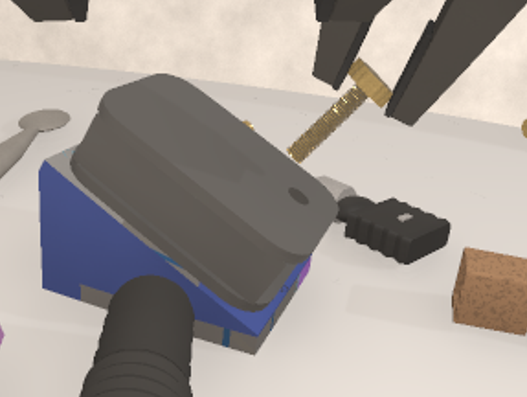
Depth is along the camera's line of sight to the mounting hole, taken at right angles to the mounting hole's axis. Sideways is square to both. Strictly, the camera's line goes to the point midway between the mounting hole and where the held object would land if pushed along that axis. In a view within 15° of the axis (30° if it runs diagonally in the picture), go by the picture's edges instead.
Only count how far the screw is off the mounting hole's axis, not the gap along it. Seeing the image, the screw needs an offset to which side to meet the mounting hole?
The right
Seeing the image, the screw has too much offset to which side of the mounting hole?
The left
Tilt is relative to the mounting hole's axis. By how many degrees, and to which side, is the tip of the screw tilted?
10° to the left
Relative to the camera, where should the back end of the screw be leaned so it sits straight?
Toward the camera
